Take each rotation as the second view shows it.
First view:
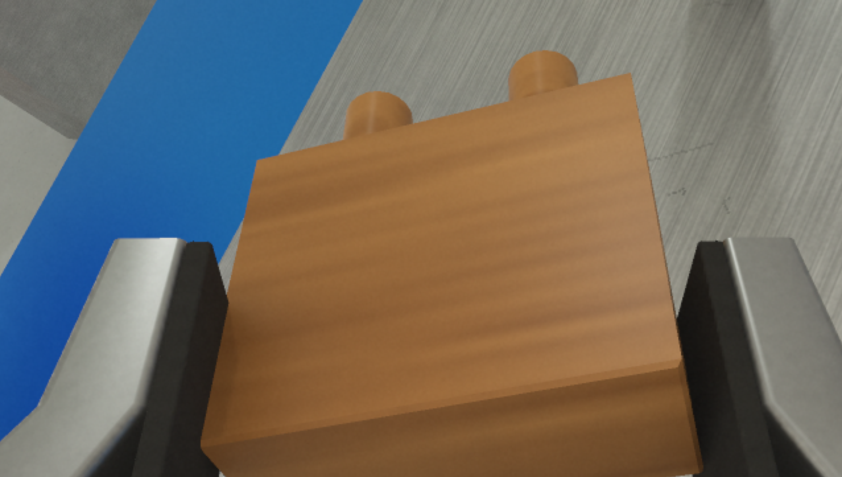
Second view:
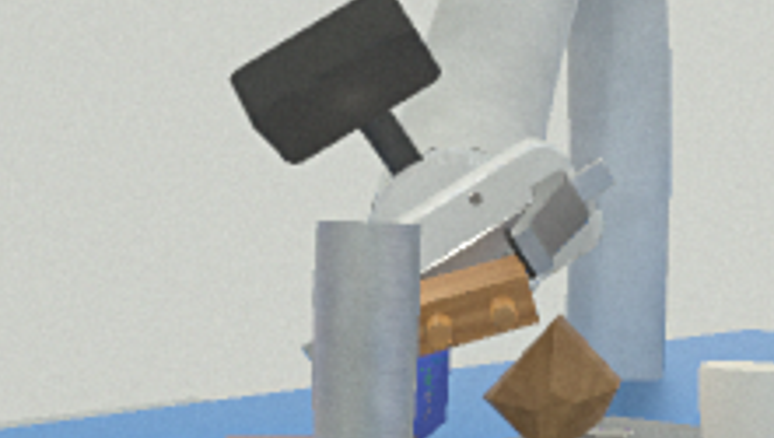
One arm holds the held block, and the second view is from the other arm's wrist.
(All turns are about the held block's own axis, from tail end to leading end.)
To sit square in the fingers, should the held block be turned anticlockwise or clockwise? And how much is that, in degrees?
anticlockwise, 17°
